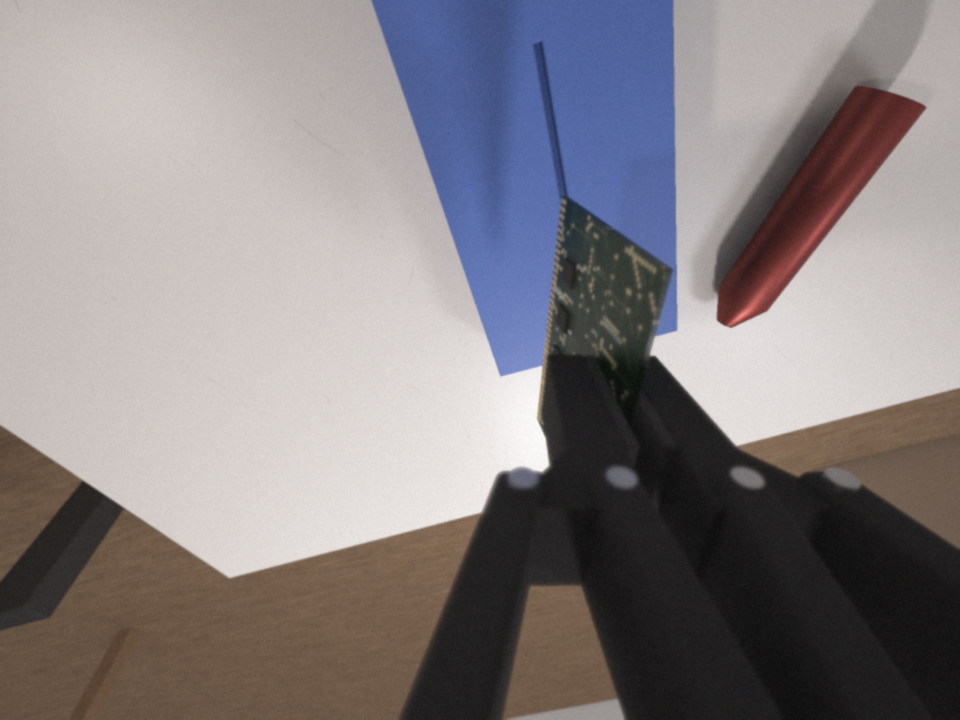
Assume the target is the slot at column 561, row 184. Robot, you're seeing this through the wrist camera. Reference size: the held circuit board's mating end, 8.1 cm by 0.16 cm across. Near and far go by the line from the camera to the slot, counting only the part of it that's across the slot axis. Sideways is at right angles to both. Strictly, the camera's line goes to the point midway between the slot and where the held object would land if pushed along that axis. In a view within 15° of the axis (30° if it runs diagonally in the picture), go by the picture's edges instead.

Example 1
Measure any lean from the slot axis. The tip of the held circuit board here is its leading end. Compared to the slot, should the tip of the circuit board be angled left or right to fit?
Right.

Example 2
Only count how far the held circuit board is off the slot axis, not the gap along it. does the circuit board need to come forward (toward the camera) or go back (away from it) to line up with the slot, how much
forward, 27 mm

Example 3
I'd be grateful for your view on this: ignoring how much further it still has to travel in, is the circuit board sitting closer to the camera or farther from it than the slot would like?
farther

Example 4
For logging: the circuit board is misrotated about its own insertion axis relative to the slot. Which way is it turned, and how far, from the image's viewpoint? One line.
clockwise 17 degrees

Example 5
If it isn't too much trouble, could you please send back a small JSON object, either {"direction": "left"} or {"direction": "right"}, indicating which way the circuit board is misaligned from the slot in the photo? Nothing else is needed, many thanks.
{"direction": "left"}

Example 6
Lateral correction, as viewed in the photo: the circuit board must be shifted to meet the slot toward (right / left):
Right
